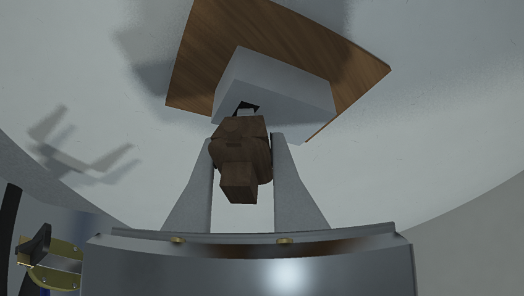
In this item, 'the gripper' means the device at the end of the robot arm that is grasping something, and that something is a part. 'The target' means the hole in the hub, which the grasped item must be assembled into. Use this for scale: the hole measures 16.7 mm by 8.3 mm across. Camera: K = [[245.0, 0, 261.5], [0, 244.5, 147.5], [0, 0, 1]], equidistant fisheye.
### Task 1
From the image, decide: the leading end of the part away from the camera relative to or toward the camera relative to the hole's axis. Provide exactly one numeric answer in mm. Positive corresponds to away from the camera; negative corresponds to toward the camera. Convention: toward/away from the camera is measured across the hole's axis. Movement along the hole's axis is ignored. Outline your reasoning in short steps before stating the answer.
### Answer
Leading end at (248, 118), hole at (243, 114)
Gap along the axis ≈ 1.9 mm
Pushed straight in, it lands at (248, 115)
Its miss has a component of 1.3 px away from the camera
Scale that way ≈ 1.24 px/mm
Offset = 1.3 / 1.24 = 1.0 mm
So: 1.0

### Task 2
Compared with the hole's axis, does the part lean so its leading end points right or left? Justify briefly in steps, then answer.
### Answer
Leading end at (248, 118)
30 mm back along its center line: (241, 173)
If it were straight, that would be at (247, 175)
The difference has a component of 5.2 px left
At about 2.37 px/mm, that's 5.2 / 2.37 = 2.2 mm
Its back end leans asin(2.2 / 30) = 4° that way, so its leading end points right
So: right

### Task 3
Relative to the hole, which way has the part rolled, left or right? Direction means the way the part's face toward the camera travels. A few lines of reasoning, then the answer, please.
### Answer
Across its leading end, its midline runs from (241, 119) to (255, 118)
Matched to the hole, that would run from (241, 116) to (255, 121)
So it's rolled about 33° left
So: left

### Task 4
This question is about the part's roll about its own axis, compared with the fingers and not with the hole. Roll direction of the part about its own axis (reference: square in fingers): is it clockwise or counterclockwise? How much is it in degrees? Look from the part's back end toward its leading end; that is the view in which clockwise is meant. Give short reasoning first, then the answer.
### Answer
Across its leading end, its midline runs from (241, 119) to (255, 118)
Square in the fingers, that would run from (241, 119) to (255, 118)
So it's rolled about 0°
So: 0°

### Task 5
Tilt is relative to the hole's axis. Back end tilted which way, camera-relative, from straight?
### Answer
Toward the camera.
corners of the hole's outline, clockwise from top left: (242, 101), (258, 106), (244, 125), (229, 121)
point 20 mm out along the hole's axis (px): (241, 150)
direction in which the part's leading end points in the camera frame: [0.06, -0.83, 0.55]
